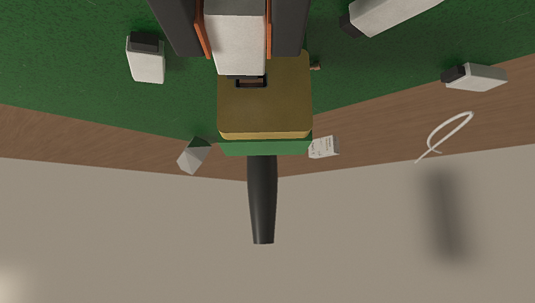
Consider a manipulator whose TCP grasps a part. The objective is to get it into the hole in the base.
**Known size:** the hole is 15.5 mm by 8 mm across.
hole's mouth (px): [251, 79]
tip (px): [242, 72]
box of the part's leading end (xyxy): [226, 65, 258, 79]
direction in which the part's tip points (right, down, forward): [-0.03, 0.21, 0.98]
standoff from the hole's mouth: 7.7 mm
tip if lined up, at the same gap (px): [250, 72]
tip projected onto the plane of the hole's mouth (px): [243, 79]

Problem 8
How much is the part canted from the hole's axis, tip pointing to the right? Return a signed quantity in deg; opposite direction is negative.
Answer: -1

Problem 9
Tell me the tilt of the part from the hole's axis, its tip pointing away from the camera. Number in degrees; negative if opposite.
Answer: 0

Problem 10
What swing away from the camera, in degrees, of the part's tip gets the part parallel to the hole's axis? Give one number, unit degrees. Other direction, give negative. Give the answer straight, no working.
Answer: 0

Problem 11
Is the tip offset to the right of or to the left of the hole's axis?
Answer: left

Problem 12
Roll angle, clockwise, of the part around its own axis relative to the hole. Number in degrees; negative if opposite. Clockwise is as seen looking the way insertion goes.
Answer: +1

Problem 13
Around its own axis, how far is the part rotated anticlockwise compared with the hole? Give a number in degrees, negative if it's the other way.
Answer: -1

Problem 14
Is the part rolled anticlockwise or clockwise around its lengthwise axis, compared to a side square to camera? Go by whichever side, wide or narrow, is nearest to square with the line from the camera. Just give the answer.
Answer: clockwise
